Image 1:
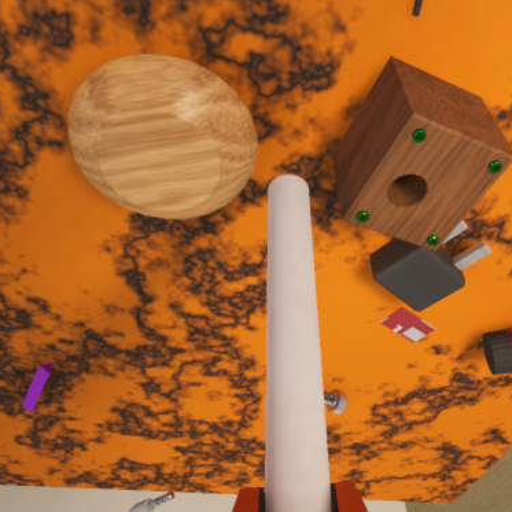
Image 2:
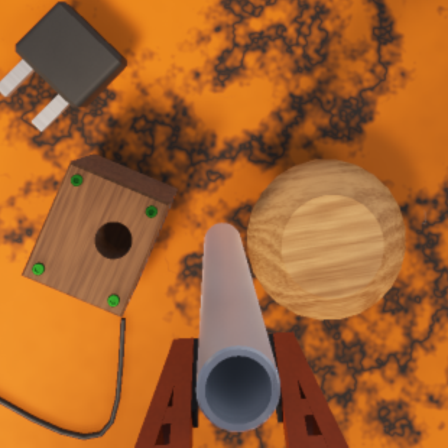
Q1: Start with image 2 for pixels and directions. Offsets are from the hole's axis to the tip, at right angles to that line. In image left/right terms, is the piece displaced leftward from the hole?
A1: No
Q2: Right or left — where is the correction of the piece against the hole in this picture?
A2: Left
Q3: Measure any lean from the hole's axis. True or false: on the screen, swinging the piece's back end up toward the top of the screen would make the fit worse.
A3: True
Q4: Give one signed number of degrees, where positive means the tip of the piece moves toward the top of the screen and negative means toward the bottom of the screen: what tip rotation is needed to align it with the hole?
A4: 1.6
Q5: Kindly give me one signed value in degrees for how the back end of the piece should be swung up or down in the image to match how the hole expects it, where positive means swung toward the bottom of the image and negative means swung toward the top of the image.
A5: +1.6°
